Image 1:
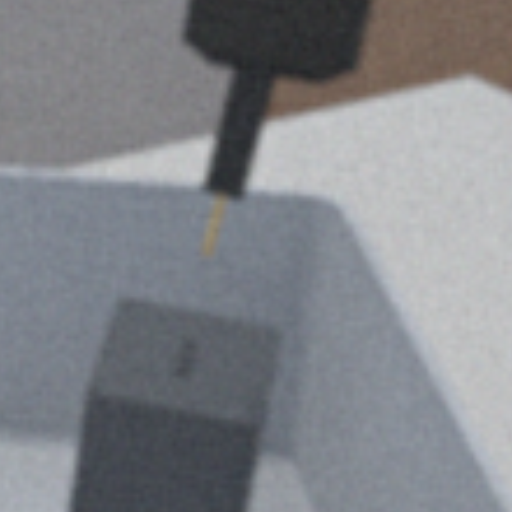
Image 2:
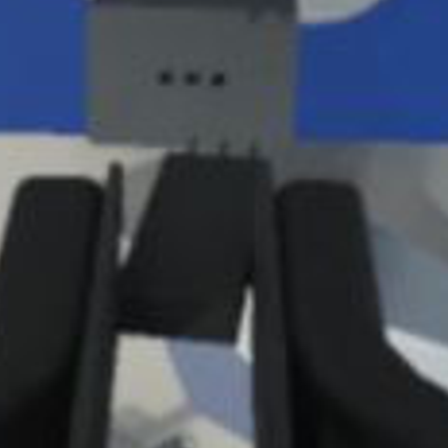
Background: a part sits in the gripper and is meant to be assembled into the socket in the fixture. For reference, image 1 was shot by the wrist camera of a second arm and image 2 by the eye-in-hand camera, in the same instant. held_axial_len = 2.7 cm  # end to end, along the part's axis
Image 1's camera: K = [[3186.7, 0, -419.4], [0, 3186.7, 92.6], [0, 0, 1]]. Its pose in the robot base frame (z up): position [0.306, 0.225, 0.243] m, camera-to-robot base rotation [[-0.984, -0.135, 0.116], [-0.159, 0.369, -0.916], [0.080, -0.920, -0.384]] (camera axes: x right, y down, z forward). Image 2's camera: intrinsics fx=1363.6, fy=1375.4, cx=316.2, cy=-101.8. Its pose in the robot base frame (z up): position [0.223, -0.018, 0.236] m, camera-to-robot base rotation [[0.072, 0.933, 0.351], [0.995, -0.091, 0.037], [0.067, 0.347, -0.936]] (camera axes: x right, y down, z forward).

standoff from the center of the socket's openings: 12 mm
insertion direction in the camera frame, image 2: [-0.07, -0.35, 0.94]
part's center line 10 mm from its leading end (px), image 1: (239, 134)

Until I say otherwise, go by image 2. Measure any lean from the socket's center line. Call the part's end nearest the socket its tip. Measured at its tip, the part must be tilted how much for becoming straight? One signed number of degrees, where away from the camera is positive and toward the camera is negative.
-5°

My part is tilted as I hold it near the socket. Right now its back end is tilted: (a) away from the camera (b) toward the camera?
b

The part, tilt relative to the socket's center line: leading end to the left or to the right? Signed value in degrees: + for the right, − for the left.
+8

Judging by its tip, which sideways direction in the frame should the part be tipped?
Left
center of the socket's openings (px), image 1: (186, 358)
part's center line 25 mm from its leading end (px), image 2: (180, 302)
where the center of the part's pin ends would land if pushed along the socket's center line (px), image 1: (186, 374)
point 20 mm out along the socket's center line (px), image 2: (187, 196)
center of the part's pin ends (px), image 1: (208, 246)
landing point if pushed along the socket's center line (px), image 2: (225, 77)
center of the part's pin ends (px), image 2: (226, 144)

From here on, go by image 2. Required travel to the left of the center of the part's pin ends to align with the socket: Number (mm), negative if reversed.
+3
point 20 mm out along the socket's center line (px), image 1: (223, 146)
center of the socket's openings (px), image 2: (192, 79)

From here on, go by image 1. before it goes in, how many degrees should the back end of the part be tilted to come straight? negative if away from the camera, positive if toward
+7°

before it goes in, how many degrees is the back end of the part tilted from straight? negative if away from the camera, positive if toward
-7°
